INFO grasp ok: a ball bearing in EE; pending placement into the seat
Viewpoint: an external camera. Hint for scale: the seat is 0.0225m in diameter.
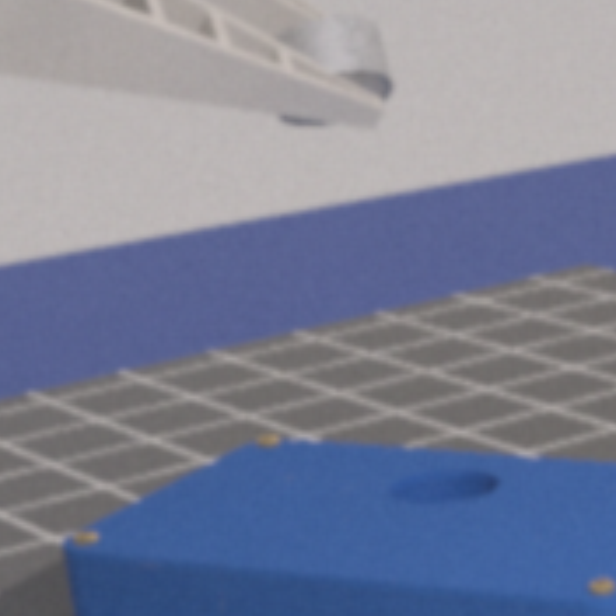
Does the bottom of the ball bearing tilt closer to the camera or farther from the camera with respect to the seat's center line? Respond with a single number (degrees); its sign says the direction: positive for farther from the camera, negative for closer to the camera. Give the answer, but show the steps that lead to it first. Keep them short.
If it were straight, the ball bearing would be seen about 82° from end-on
It's seen about 112° from end-on
Its upper end leans 112 - 82 = 30° farther from the camera, so its bottom points closer to the camera
Answer: -30

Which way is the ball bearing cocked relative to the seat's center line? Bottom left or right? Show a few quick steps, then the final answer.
Bottom at [334, 99]
10 mm back along its center line: [320, 45]
If it were straight, that would be at [328, 39]
The difference has a component of 8.4 px left
At about 5.55 px/mm, that's 8.4 / 5.55 = 1.5 mm
Its upper end leans asin(1.5 / 10) = 9° that way, so its bottom points right
Answer: right
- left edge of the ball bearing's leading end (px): [276, 113]
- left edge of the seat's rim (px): [387, 491]
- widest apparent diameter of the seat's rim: 112 px
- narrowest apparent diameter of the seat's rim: 32 px
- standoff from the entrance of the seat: 74.1 mm
